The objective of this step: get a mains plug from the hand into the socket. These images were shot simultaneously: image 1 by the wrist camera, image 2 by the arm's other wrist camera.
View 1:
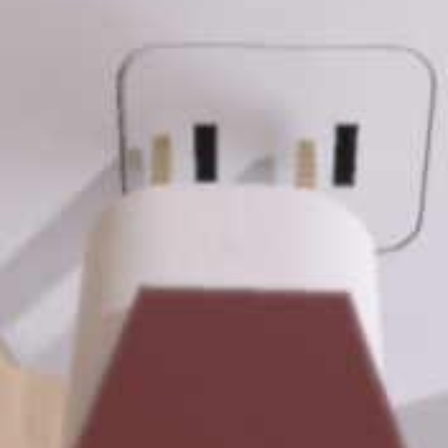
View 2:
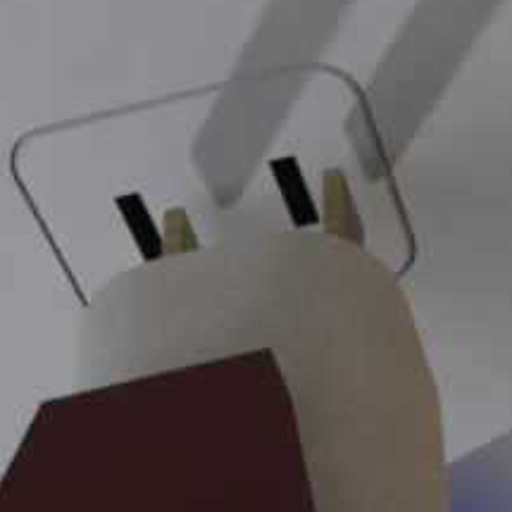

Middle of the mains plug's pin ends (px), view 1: (234, 163)
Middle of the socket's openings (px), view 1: (275, 155)
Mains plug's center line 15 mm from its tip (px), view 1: (231, 273)
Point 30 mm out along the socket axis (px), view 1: (291, 375)
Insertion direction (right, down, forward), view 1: [-0.07, -0.71, 0.70]
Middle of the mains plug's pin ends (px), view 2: (264, 217)
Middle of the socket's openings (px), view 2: (218, 210)
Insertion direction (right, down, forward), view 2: [0.00, -0.78, 0.63]
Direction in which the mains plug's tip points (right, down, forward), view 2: [-0.03, -0.74, 0.67]
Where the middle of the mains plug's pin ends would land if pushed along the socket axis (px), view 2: (265, 202)
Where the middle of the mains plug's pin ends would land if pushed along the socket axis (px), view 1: (233, 152)
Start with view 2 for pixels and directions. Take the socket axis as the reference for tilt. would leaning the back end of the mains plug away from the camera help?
yes
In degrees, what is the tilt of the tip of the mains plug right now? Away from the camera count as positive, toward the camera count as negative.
+3°
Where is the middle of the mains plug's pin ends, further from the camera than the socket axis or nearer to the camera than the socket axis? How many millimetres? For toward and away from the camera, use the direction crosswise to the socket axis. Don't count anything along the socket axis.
Nearer, 1.1 mm
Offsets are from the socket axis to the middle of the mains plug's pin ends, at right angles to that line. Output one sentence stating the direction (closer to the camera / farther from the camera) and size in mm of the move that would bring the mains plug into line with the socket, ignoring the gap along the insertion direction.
Move it 1.1 mm farther from the camera.
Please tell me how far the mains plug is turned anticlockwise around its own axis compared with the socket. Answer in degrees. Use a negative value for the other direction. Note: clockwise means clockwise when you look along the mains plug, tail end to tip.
0
